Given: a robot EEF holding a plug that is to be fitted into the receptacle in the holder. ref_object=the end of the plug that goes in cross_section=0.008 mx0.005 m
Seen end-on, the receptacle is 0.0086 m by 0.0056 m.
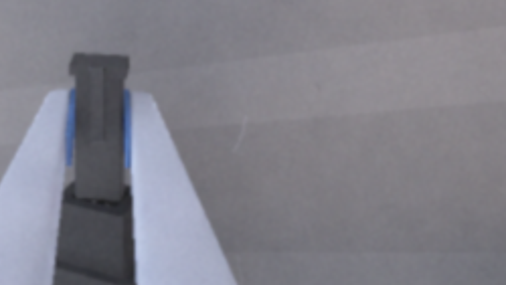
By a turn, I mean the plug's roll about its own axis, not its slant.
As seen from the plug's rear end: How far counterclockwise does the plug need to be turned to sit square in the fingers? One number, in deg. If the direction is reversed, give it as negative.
6
